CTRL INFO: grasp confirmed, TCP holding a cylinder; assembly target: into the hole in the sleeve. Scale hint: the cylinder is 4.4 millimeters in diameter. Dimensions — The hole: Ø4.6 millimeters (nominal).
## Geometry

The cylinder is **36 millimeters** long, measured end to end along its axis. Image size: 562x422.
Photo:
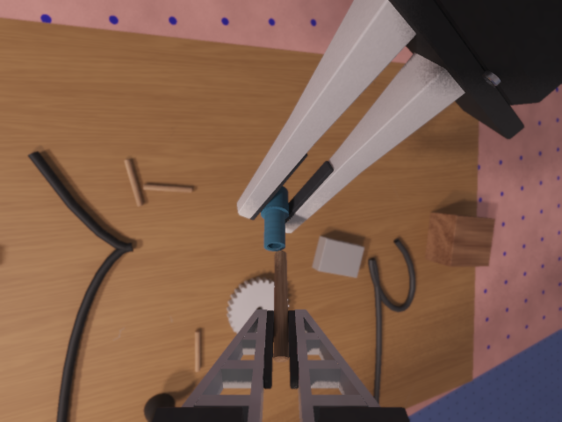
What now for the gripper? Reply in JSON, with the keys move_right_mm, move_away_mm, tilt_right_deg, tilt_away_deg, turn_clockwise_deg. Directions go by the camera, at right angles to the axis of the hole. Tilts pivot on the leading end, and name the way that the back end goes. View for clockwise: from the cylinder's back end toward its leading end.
{"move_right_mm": -2.2, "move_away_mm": -1.2, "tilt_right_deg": 0, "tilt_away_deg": 11, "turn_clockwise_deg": 0}
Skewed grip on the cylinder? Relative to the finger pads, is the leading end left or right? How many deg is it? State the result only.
Left, 0.2°
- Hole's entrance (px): [274, 246]
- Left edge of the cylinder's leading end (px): [274, 253]
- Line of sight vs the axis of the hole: 64.2°
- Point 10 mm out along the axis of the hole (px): [274, 273]
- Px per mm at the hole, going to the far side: 1.2
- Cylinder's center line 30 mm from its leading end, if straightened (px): [281, 344]
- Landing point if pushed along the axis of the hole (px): [280, 248]
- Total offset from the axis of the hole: 2.5 mm
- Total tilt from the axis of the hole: 10.7°
